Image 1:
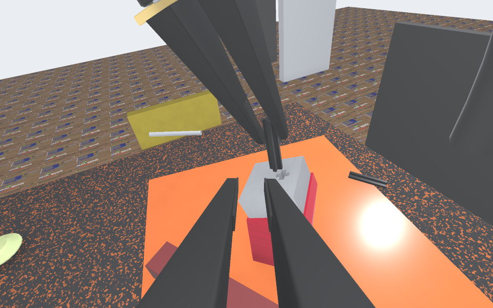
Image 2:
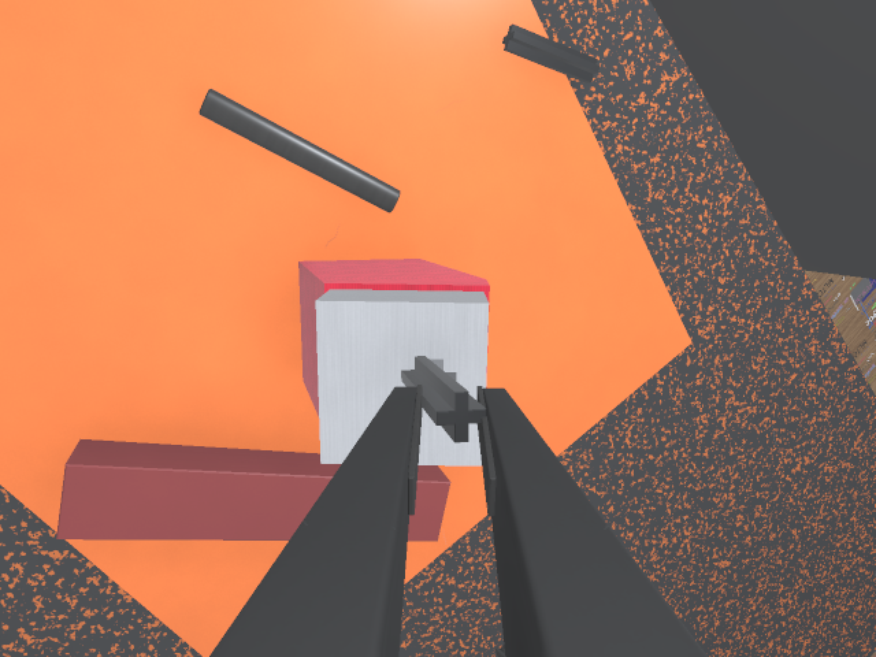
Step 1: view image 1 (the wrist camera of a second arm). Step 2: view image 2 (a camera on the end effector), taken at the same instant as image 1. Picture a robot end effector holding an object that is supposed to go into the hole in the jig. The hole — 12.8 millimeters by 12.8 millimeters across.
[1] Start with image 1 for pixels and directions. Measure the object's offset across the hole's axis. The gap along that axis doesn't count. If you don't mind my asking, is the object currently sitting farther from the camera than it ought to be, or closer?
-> farther
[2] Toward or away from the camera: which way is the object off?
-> Away from the camera
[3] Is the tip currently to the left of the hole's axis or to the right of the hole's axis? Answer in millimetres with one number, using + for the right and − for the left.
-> -3
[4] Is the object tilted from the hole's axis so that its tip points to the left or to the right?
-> Left
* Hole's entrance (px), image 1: [282, 174]
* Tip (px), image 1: [276, 168]
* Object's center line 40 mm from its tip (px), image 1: [270, 128]
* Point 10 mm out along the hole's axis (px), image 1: [278, 166]
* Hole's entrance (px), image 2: [435, 379]
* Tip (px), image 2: [419, 374]
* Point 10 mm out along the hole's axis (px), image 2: [435, 389]
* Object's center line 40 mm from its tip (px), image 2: [452, 407]
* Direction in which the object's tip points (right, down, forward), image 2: [-0.22, -0.11, 0.97]
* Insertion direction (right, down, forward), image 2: [0.01, -0.21, 0.98]
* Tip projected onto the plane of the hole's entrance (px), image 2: [420, 369]
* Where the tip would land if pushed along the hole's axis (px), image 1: [278, 173]
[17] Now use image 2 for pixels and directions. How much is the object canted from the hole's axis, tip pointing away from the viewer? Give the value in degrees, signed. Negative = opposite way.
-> 7
